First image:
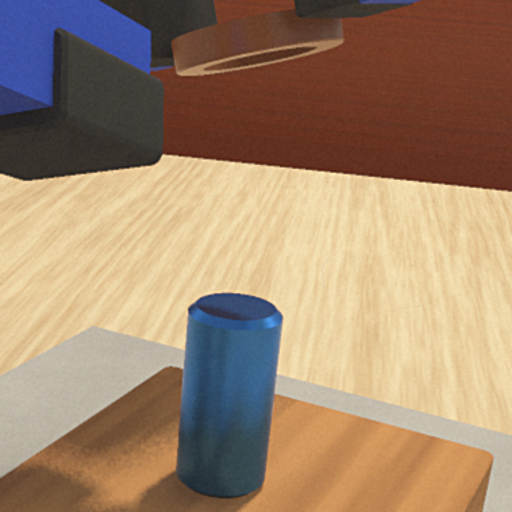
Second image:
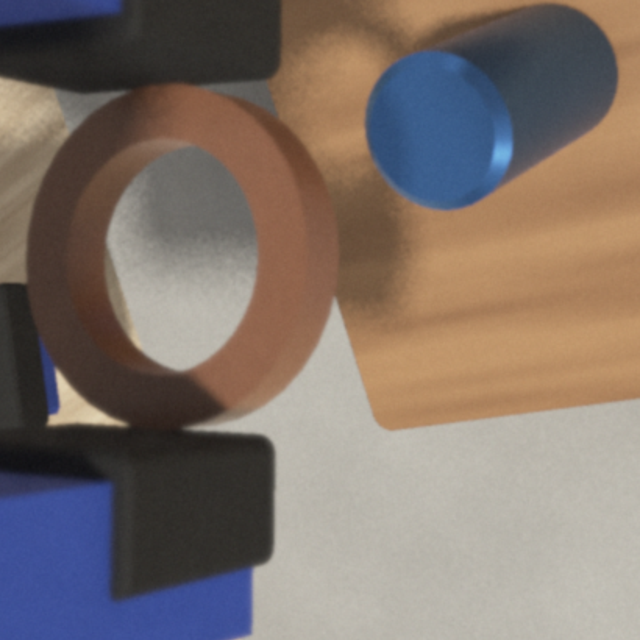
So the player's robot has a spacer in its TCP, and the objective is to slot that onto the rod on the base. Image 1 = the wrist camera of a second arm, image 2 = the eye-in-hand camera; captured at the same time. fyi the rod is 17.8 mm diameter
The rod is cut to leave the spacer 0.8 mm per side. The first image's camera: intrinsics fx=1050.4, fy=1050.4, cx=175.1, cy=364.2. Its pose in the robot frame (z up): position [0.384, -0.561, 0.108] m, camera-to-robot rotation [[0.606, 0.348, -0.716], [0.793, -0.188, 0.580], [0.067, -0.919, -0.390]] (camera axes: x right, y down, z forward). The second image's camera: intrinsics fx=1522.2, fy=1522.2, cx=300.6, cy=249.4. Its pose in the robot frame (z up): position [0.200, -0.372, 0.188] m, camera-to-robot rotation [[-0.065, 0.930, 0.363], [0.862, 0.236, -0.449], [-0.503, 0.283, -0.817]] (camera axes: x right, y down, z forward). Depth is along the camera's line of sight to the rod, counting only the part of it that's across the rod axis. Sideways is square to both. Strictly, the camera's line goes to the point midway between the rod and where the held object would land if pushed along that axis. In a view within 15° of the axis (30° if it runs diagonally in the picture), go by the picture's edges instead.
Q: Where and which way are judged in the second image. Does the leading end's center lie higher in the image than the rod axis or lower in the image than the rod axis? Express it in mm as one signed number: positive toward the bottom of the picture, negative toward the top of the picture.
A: 0.2

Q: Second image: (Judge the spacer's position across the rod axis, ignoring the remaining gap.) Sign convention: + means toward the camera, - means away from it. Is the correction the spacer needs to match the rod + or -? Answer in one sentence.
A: The correction is +.

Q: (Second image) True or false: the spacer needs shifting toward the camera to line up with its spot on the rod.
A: True

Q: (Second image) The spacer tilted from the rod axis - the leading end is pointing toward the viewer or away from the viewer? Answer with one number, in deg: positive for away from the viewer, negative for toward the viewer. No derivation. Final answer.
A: 8

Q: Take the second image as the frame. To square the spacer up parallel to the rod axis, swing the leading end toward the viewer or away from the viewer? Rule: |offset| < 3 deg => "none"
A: toward

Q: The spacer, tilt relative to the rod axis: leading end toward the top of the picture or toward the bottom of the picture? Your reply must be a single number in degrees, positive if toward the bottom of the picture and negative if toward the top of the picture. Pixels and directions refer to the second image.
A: 17

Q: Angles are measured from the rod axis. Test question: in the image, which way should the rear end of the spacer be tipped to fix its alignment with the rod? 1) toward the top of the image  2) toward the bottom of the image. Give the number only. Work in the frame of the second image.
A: 2
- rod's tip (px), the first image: [236, 306]
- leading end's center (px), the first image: [259, 58]
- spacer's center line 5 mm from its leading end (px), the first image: [255, 28]
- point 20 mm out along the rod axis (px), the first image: [246, 200]
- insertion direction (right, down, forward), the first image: [-0.07, 0.92, 0.39]
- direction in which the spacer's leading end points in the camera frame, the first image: [0.18, 0.97, 0.18]
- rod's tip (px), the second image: [431, 134]
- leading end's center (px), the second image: [195, 258]
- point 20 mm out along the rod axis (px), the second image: [342, 180]
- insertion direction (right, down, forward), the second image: [0.50, -0.28, 0.82]
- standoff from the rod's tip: 44.5 mm
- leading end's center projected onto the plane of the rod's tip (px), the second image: [424, 140]
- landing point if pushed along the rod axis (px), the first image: [236, 308]

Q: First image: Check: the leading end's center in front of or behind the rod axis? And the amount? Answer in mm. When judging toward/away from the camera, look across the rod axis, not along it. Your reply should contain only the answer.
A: in front, 1.1 mm

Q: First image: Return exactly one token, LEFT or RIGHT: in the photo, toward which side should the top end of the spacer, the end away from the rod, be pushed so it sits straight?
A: RIGHT

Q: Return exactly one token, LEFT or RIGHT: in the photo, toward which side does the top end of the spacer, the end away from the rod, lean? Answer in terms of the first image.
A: LEFT
